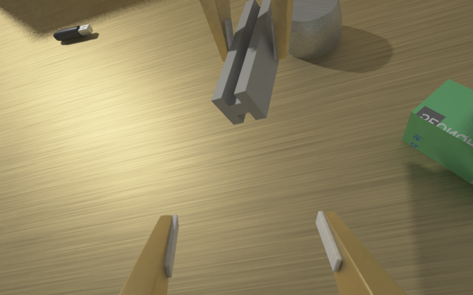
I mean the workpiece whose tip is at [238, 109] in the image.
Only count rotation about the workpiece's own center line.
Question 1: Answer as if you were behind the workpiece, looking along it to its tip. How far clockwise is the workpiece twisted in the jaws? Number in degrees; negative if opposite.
18
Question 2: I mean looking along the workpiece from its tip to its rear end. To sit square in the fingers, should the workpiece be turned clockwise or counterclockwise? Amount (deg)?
18° clockwise
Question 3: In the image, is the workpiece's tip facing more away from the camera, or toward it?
Toward
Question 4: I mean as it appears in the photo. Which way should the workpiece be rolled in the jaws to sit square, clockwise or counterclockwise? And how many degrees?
18° clockwise
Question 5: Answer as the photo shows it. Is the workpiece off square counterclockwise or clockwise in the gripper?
Counterclockwise
